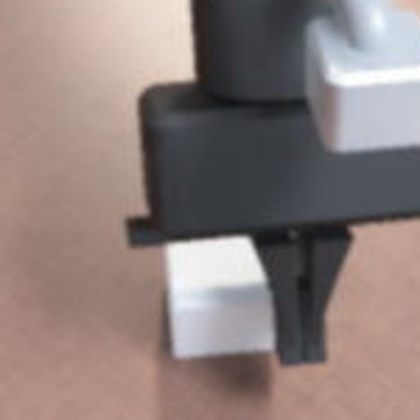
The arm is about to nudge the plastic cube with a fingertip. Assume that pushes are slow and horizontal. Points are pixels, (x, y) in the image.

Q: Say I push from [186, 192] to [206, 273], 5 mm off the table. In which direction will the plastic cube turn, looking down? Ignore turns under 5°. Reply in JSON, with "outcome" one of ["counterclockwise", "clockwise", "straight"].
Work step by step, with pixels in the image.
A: In the image, it goes mostly down.
The center of mass is at [219, 286]. Projected to the push's height, it's at [218, 303].
The push's line passes through the center of mass.
Pushing down, through the center of mass, slides it with almost no turn.
Answer: {"outcome": "straight"}
